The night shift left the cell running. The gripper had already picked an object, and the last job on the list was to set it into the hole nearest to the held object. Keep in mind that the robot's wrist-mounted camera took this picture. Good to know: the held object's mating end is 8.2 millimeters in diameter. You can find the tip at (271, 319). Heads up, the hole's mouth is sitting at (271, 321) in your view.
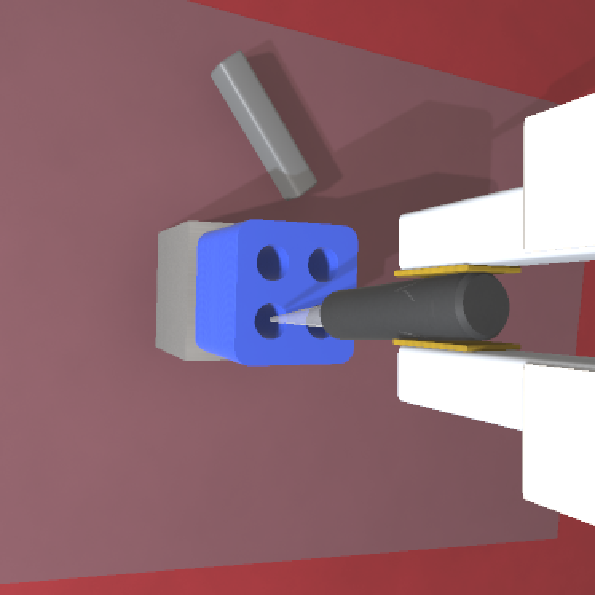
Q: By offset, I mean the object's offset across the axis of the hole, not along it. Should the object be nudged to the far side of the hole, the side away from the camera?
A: Yes

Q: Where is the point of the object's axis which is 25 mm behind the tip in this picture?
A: (310, 316)

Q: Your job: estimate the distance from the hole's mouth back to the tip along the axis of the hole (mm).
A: 4.6

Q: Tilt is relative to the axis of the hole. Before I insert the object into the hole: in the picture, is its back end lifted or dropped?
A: Lifted

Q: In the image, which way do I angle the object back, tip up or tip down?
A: Tip up

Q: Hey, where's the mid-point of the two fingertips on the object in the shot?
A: (418, 307)

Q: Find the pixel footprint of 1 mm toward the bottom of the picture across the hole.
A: 2.6

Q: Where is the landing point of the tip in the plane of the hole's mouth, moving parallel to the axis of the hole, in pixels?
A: (265, 318)
